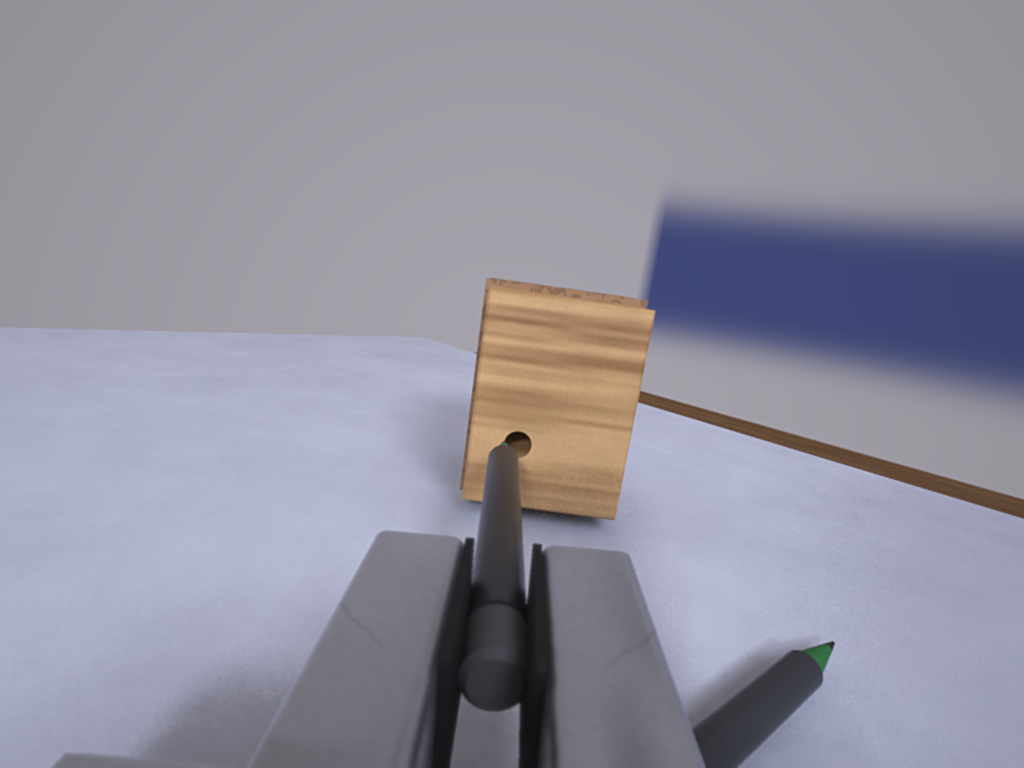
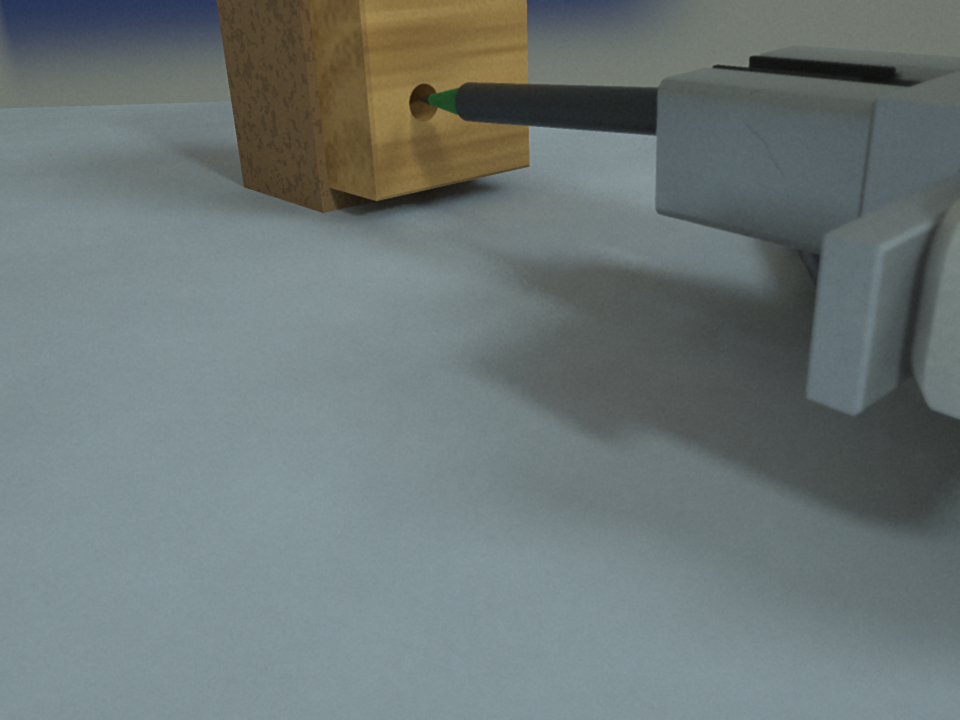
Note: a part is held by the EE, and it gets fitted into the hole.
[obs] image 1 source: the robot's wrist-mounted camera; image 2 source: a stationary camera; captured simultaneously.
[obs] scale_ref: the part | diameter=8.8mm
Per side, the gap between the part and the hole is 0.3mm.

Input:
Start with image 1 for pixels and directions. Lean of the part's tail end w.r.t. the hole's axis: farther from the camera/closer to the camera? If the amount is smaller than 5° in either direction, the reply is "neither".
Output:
neither

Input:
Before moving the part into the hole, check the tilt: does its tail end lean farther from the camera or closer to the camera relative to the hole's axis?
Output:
Closer

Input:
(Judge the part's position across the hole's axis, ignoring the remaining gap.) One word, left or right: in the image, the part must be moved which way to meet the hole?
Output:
right

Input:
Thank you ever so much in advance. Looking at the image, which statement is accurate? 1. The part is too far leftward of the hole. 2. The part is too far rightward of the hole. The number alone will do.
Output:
1

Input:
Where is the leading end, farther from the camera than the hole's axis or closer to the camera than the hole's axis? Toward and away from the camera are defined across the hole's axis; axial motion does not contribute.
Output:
Closer
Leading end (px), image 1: [503, 442]
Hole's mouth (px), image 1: [517, 444]
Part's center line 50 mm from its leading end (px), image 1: [501, 500]
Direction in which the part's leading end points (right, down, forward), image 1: [0.00, -0.16, 0.99]
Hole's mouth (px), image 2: [424, 102]
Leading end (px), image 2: [420, 99]
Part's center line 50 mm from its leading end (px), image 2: [568, 107]
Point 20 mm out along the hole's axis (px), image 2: [474, 109]
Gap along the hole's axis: 5 mm
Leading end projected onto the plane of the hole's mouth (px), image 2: [408, 97]
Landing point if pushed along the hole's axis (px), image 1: [504, 437]

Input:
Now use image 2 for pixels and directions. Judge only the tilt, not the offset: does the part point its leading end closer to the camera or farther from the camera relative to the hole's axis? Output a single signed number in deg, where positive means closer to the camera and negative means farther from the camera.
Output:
0

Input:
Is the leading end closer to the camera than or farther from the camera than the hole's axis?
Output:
Closer

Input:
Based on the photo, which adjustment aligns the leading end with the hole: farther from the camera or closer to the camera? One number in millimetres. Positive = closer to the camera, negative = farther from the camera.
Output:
-5
